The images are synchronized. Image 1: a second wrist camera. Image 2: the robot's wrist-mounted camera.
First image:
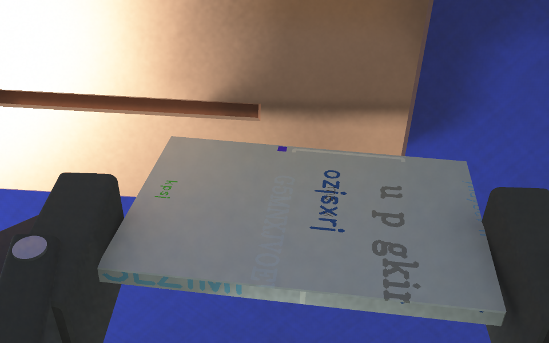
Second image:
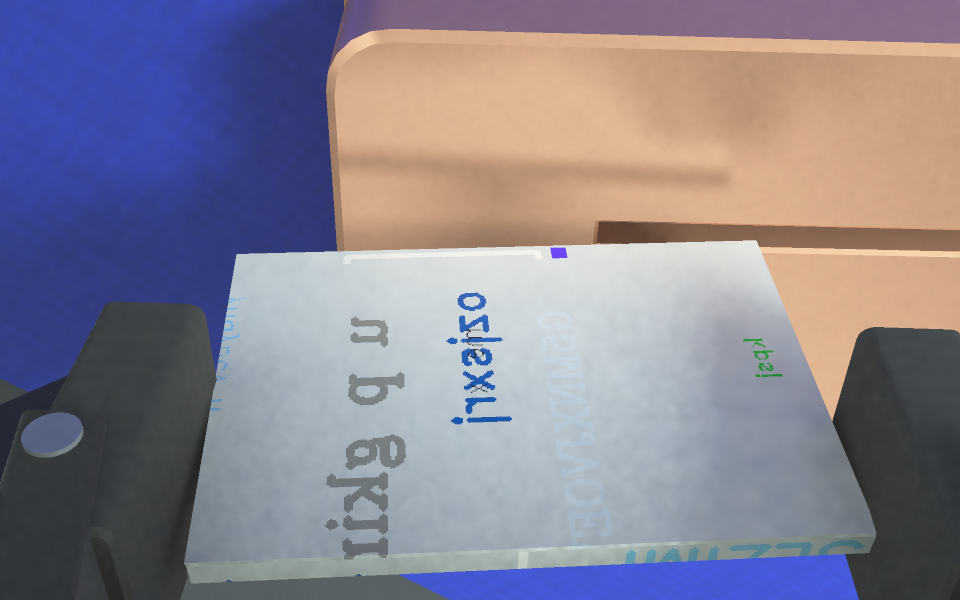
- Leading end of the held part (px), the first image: [315, 154]
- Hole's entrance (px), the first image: [119, 104]
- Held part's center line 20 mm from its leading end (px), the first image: [306, 211]
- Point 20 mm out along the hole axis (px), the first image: [90, 156]
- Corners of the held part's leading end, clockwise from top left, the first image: [171, 135], [466, 160], [463, 173], [172, 147]
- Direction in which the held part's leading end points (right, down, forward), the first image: [0.13, -0.52, 0.84]
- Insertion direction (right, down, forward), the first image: [0.06, -0.58, 0.81]
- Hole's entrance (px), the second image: [837, 240]
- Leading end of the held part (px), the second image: [499, 255]
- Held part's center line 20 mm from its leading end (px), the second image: [515, 380]
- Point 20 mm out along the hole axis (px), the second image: [884, 344]
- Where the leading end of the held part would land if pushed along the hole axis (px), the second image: [499, 209]
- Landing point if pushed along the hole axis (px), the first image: [315, 129]
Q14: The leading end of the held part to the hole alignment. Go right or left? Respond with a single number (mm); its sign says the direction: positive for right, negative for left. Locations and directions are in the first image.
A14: -41.9
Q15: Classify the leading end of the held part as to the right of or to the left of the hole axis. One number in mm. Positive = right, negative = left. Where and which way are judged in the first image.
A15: +41.9
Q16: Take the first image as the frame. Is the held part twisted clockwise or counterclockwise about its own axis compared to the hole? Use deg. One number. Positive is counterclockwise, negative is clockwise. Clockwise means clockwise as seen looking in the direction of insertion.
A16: +0.6
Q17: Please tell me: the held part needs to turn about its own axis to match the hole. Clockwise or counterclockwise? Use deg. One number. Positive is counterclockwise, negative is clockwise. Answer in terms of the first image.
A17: -0.6
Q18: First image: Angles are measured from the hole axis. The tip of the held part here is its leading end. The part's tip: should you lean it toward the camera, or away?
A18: toward
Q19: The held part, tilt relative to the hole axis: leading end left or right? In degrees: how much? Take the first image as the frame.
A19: Right, 4.7 degrees
